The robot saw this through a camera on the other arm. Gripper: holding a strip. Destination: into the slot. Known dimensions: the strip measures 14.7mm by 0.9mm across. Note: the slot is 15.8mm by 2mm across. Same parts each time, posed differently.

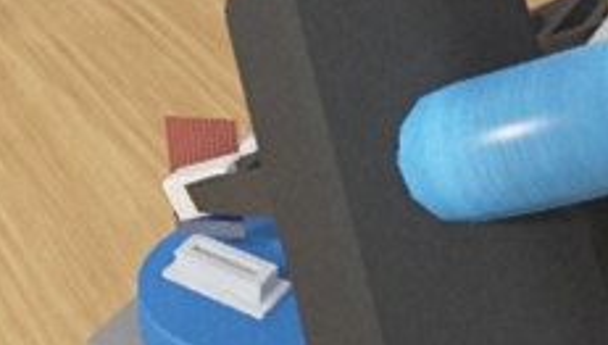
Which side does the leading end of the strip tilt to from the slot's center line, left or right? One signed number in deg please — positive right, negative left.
2
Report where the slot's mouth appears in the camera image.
(226, 258)
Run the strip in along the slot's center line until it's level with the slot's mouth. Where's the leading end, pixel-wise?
(211, 245)

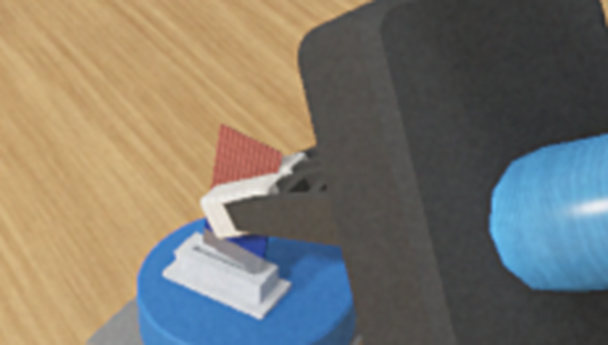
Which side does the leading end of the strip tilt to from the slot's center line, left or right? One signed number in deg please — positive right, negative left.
-9
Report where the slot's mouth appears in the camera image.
(226, 258)
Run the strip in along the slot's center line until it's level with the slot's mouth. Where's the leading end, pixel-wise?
(231, 261)

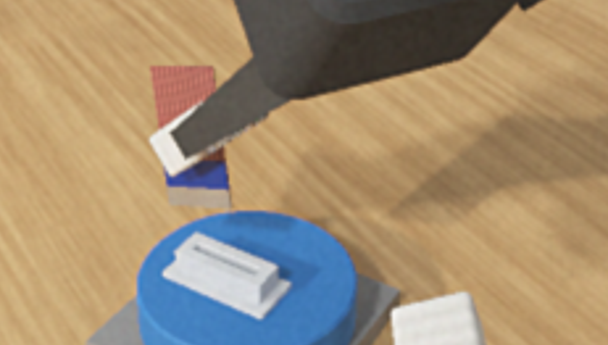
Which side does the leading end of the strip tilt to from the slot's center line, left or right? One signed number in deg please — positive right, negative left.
6
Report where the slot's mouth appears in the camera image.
(226, 258)
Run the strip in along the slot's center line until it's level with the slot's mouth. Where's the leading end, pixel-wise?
(202, 257)

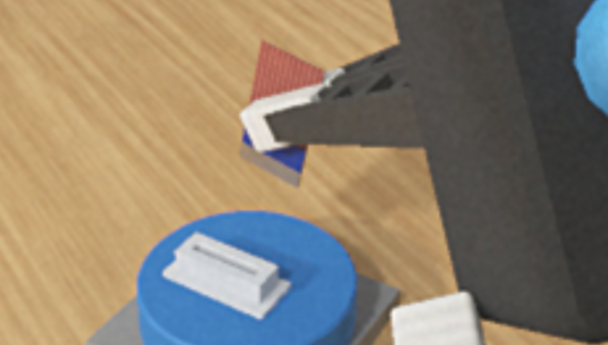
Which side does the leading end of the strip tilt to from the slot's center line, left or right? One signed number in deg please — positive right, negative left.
-9
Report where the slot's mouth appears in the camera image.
(226, 258)
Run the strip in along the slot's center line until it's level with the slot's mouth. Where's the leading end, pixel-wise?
(269, 234)

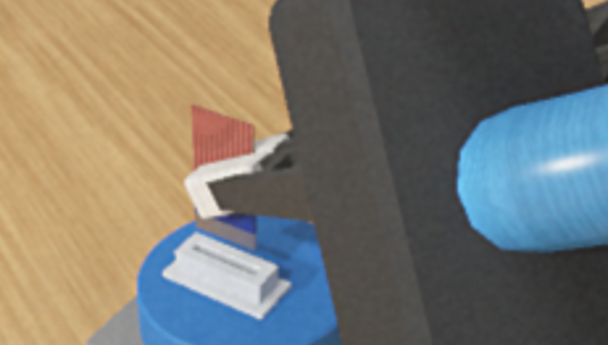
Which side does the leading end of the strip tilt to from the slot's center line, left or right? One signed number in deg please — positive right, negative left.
0
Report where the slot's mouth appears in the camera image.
(226, 258)
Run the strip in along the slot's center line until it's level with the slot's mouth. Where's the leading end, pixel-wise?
(226, 258)

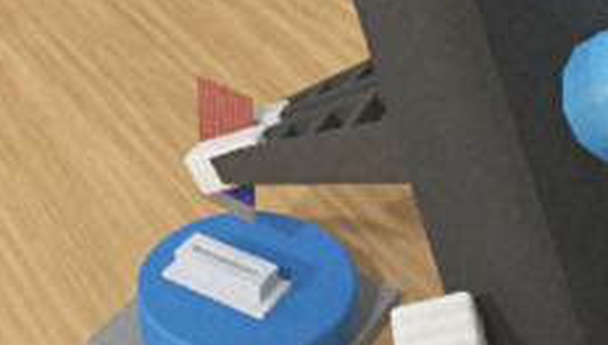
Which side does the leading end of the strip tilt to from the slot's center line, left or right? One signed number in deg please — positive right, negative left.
0
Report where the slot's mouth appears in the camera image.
(226, 258)
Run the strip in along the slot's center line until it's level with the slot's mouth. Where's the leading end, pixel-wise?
(228, 240)

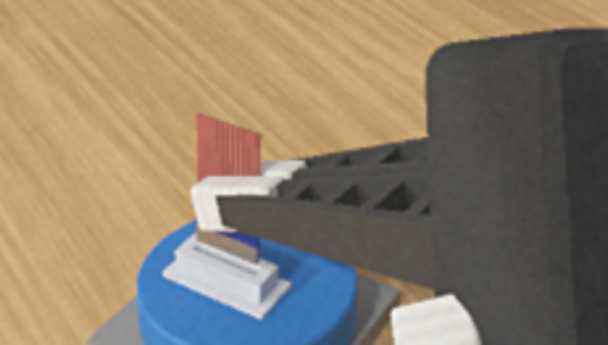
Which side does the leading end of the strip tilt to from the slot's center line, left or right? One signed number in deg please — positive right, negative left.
-2
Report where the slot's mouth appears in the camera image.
(226, 258)
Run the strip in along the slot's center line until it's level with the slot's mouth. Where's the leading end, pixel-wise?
(228, 275)

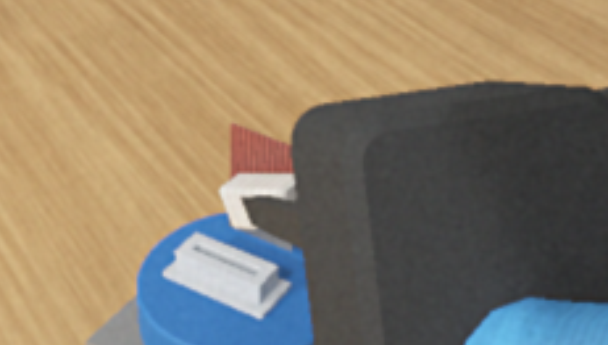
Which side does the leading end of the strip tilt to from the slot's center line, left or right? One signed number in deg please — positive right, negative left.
-2
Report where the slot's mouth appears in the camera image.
(226, 258)
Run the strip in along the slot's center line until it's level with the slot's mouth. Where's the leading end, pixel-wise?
(261, 259)
